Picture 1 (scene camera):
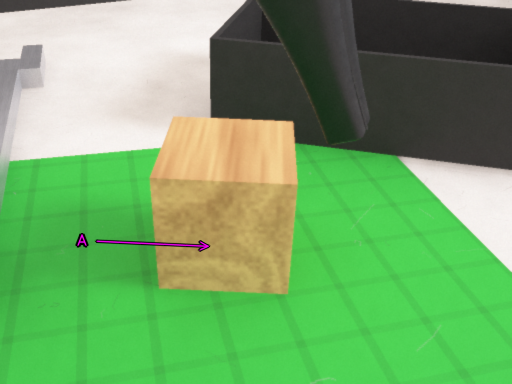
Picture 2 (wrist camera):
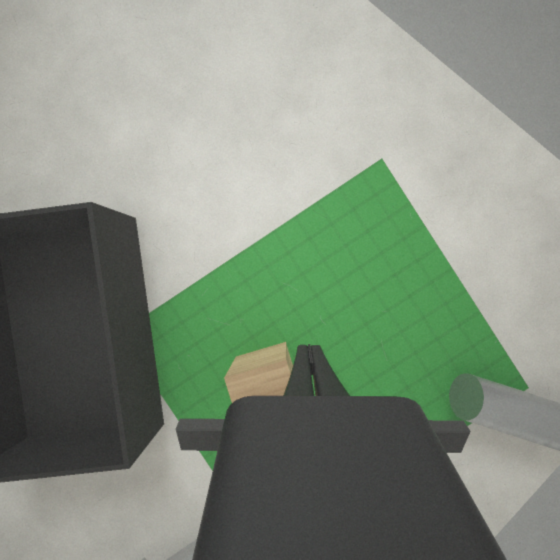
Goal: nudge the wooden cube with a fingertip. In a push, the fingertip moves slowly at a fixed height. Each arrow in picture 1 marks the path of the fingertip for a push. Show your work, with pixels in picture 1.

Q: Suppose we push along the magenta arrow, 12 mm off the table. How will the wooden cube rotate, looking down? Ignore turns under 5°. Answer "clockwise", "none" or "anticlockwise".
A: Center of mass: [228, 201]
Path: [96, 241] to [208, 246]
Looking along the push, its line passes 12 mm right of the center of mass.
Pushing on the right turns it counterclockwise.
Answer: anticlockwise
